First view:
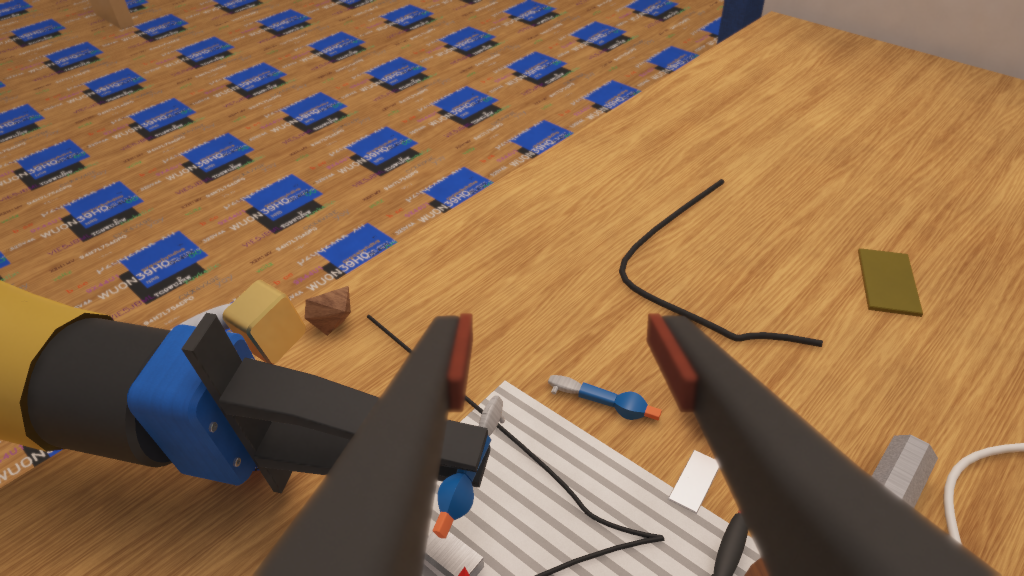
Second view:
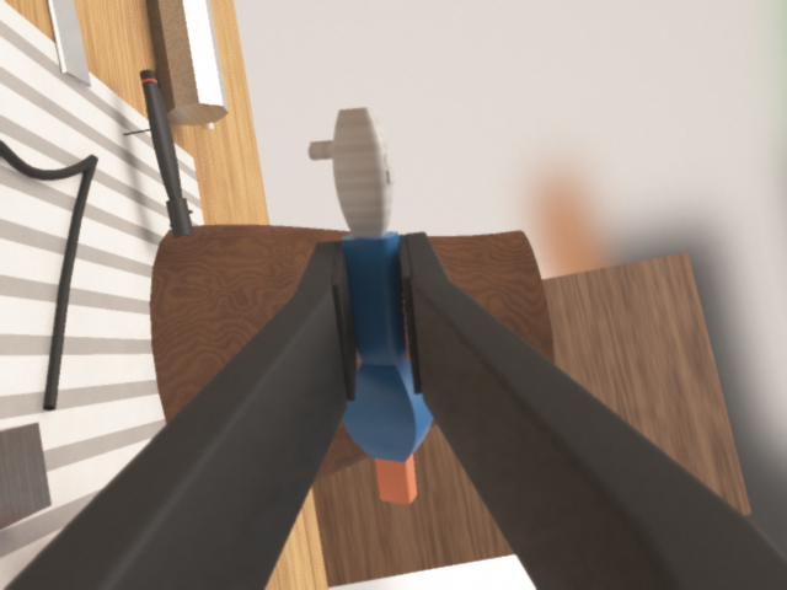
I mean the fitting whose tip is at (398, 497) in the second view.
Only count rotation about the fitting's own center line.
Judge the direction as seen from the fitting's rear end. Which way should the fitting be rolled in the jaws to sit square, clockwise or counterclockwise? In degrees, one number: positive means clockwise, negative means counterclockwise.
-25
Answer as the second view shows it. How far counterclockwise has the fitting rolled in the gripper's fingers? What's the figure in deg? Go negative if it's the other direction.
-25
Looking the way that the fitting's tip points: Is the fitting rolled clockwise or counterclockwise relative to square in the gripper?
Clockwise
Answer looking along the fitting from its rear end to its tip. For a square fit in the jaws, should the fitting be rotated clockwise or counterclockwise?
Counterclockwise
